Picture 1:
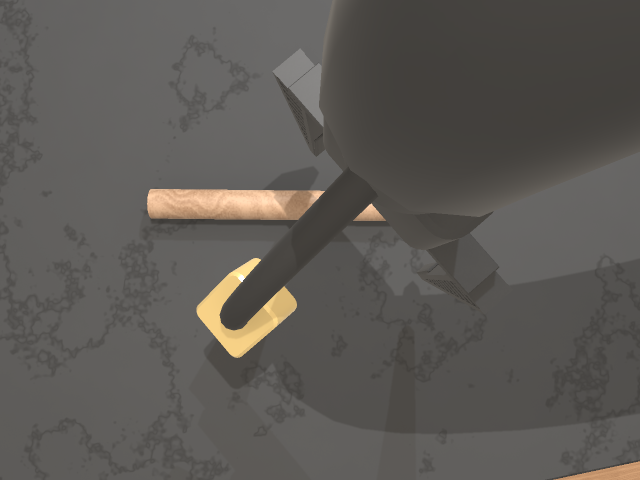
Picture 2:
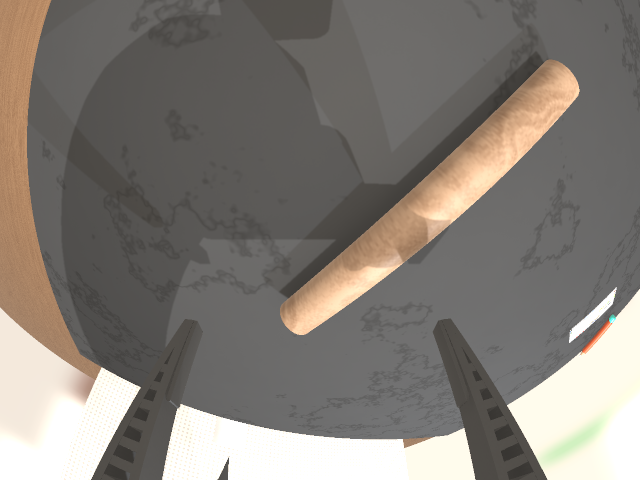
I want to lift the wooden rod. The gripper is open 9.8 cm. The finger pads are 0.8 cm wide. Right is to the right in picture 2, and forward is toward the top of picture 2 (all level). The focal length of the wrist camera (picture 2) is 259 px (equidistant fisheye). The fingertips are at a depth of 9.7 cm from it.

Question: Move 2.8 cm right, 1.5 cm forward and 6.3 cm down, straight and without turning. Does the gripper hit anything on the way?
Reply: Yes
